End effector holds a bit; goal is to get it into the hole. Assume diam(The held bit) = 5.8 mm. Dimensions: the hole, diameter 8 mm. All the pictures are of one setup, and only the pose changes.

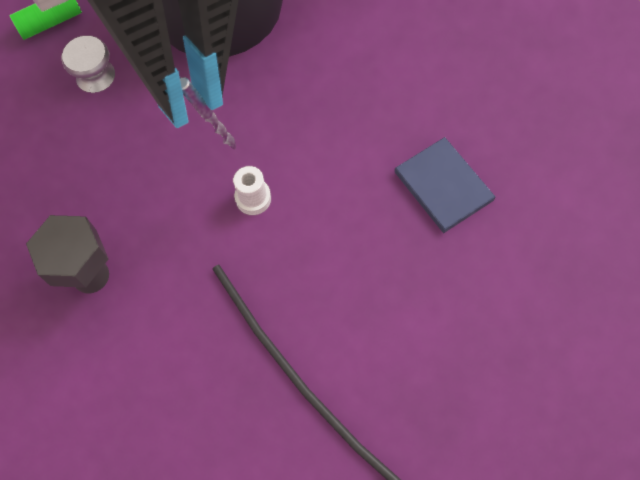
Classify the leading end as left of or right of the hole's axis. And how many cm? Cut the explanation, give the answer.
left, 0.3 cm
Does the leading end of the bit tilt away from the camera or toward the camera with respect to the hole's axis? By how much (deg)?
away, 5°
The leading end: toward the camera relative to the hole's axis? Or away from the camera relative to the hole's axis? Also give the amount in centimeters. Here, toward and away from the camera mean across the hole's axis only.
away, 0.8 cm

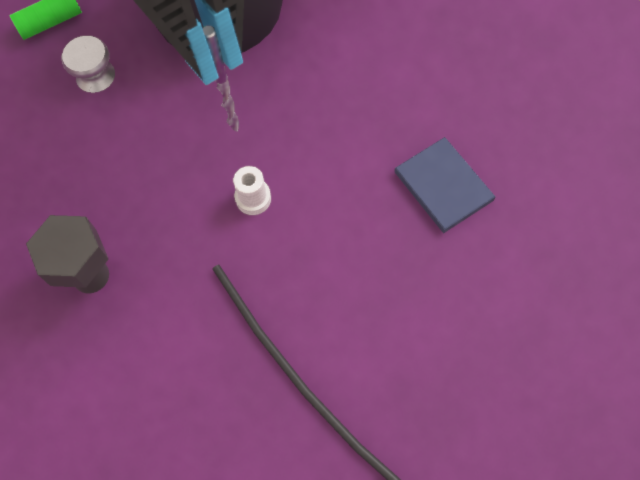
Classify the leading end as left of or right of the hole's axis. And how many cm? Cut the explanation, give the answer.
0.0 cm
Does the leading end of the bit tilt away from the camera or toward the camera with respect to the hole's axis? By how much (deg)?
0°
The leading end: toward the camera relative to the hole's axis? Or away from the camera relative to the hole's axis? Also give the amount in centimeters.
0.0 cm

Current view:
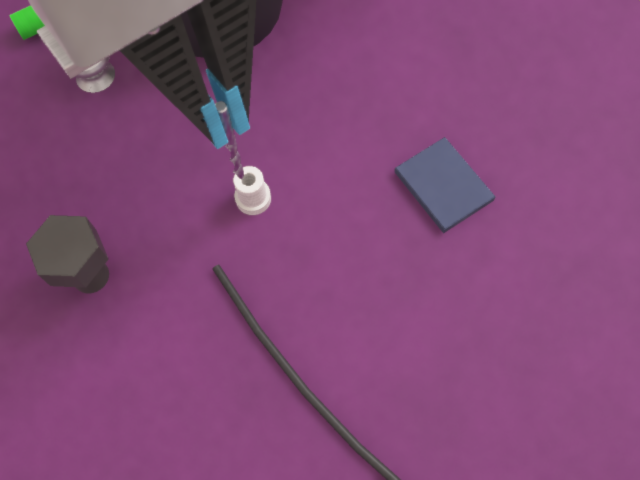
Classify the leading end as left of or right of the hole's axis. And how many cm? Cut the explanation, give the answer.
left, 0.4 cm
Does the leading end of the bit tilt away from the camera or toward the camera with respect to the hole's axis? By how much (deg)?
away, 3°
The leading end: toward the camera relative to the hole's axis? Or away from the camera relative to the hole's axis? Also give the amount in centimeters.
toward, 0.1 cm

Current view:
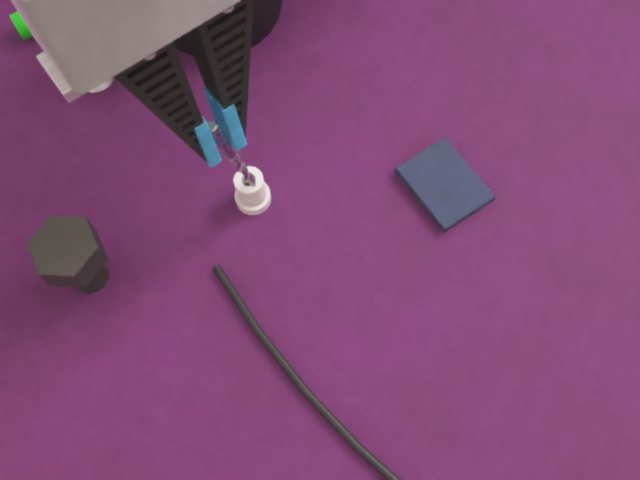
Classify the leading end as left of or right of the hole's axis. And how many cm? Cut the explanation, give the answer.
right, 0.1 cm
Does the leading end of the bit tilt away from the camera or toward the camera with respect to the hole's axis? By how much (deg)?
away, 3°
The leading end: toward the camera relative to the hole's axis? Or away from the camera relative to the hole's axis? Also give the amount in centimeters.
toward, 0.3 cm

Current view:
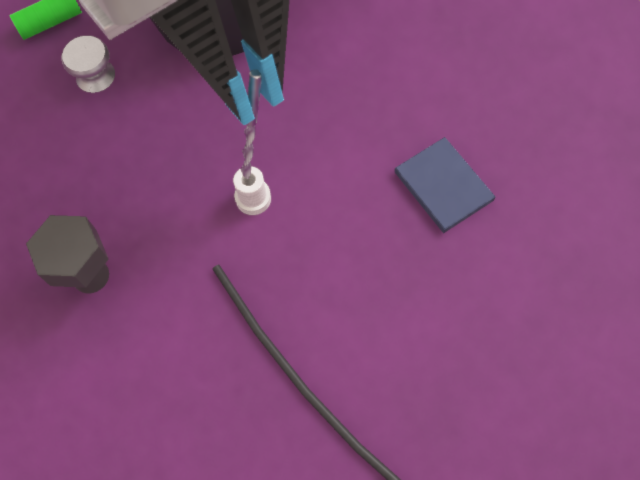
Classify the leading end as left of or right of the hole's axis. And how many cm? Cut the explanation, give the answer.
left, 0.1 cm
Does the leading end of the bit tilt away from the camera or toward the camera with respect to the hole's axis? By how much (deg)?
toward, 10°
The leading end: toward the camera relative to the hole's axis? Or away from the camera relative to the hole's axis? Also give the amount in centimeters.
toward, 0.2 cm
